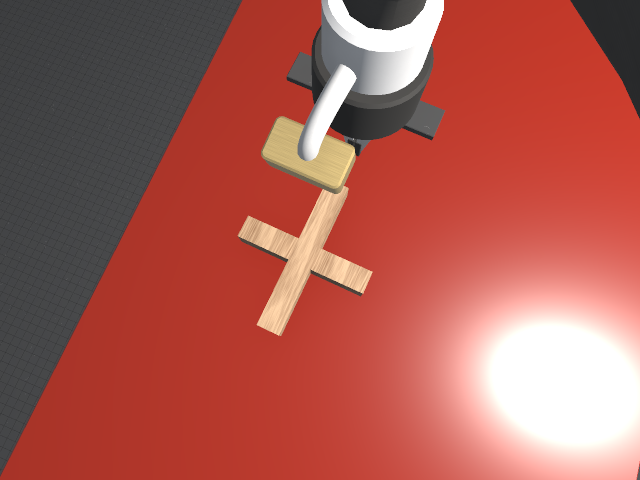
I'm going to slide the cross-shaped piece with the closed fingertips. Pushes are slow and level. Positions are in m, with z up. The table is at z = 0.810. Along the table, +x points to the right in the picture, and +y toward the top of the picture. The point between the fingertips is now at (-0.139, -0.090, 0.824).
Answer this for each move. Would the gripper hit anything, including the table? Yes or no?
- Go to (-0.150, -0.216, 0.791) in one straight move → Yes
